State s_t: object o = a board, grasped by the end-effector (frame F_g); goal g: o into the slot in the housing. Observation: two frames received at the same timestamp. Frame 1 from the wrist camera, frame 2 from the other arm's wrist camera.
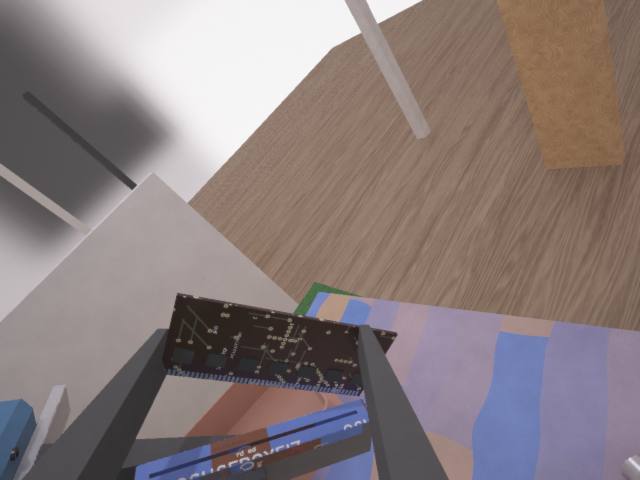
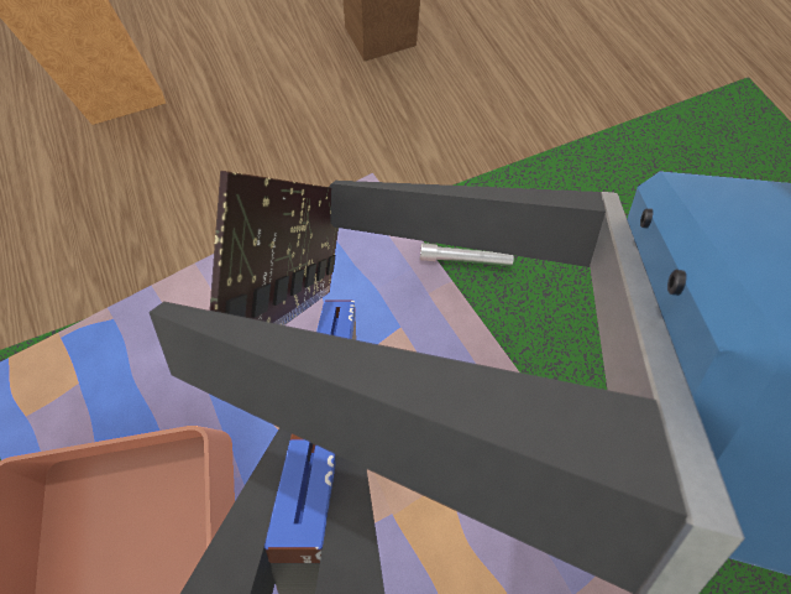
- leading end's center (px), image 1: (267,385)
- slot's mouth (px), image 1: (262,441)
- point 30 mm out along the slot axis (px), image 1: (256,395)
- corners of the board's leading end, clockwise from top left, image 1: (165,372), (353,393), (354,396), (164,375)
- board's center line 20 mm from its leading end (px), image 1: (280,356)
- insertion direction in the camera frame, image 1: [0.01, 0.91, 0.41]
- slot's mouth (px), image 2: (323,385)
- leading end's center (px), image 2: (287,321)
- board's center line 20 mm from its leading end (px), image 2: (294,263)
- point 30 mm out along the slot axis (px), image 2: (316,315)
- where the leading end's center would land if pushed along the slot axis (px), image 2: (295,372)
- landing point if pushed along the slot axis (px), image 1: (270,418)
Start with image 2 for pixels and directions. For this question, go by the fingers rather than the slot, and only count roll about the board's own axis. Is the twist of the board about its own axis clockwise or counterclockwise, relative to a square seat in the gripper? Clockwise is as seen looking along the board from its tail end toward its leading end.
counterclockwise
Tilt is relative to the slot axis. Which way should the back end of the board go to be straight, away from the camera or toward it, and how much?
Toward the camera, 16 degrees.
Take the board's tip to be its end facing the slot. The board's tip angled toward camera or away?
toward
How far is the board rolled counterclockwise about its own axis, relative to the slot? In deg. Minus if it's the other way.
-9
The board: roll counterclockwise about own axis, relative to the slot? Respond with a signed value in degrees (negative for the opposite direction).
-9
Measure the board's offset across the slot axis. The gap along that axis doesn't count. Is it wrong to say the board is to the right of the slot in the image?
Yes
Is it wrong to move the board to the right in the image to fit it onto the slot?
No
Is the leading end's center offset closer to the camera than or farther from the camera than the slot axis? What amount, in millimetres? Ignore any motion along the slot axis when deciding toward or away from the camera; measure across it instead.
9.0 mm farther
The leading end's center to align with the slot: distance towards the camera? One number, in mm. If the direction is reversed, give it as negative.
9.0
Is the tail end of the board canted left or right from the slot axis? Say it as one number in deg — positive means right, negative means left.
14
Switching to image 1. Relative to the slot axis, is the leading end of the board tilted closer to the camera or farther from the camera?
farther
